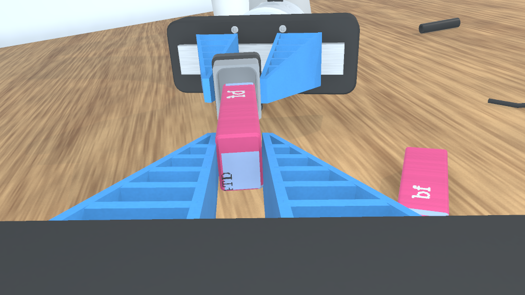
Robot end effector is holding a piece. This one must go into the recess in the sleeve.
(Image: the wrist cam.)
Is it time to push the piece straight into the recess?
Yes. It's lined up and straight, so push it straight in.
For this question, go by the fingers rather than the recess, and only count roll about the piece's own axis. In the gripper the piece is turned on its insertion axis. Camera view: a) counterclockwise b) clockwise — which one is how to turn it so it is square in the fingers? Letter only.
b
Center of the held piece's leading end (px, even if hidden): (240, 104)
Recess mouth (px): (237, 93)
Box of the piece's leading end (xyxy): [224, 83, 254, 124]
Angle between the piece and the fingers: 0°
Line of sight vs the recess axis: 17°
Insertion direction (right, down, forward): [-0.05, -0.43, 0.90]
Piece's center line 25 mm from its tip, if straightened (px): (240, 124)
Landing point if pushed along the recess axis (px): (240, 93)
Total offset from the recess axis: 1 mm
